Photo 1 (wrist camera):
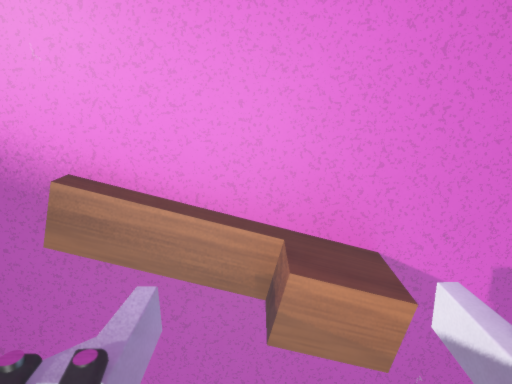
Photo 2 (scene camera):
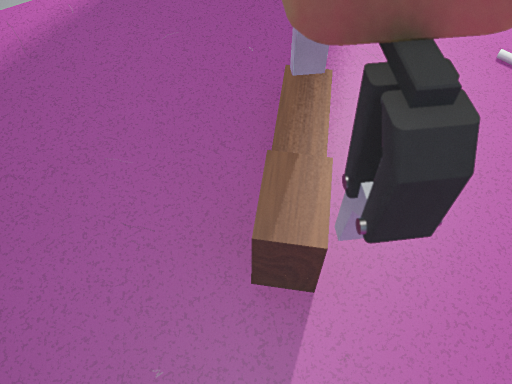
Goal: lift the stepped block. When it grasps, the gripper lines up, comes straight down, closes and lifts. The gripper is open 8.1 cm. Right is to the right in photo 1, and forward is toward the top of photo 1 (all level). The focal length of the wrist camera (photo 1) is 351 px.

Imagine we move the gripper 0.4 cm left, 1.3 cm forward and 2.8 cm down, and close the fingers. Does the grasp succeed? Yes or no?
No

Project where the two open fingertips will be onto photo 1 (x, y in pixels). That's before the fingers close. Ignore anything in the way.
[167, 231] and [389, 227]

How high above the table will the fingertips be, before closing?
2.6 cm
